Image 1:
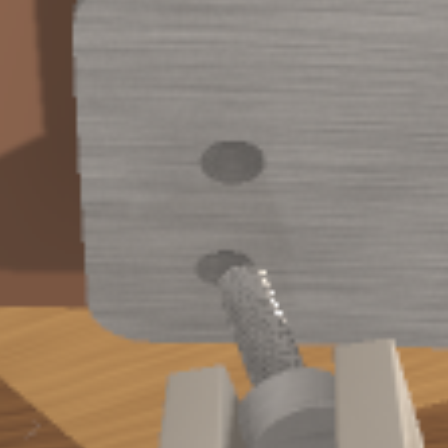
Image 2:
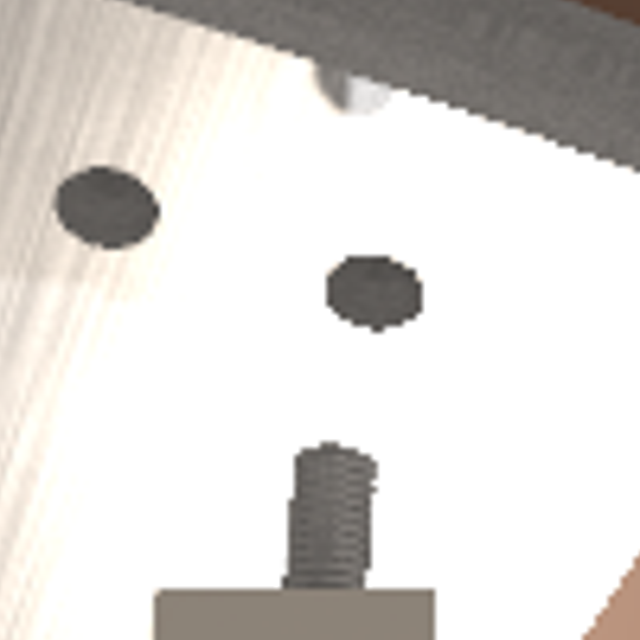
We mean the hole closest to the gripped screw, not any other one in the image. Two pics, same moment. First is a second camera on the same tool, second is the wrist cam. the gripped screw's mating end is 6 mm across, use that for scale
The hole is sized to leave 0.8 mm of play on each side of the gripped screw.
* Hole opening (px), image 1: (232, 162)
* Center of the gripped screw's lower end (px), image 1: (241, 282)
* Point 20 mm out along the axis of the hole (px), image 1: (233, 300)
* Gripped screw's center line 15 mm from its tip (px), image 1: (281, 384)
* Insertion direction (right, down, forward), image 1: [-0.04, -0.86, 0.51]
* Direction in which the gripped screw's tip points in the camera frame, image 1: [-0.31, -0.77, 0.55]
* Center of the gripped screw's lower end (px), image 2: (335, 461)
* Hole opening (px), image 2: (374, 293)
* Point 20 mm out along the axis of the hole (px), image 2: (348, 489)
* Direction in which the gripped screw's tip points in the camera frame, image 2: [0.07, -0.93, 0.35]
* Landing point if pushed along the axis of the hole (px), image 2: (358, 298)
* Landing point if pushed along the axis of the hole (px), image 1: (240, 167)
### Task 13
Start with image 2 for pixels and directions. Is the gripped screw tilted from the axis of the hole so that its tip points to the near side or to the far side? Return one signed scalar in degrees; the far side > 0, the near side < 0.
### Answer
-16
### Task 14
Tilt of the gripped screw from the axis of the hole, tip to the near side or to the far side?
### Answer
Near side
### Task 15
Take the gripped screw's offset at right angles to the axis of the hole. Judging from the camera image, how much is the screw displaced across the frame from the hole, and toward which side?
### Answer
1.1 mm toward the left
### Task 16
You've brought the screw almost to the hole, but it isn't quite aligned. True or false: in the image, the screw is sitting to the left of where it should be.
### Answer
True
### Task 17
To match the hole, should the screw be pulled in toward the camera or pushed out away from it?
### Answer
Pulled in
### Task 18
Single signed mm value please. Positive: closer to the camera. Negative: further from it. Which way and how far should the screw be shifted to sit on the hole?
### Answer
0.8
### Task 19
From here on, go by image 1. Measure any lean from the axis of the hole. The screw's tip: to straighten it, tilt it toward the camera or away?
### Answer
Toward, by 6°.
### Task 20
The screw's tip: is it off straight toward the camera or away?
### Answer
Away, by 6°.
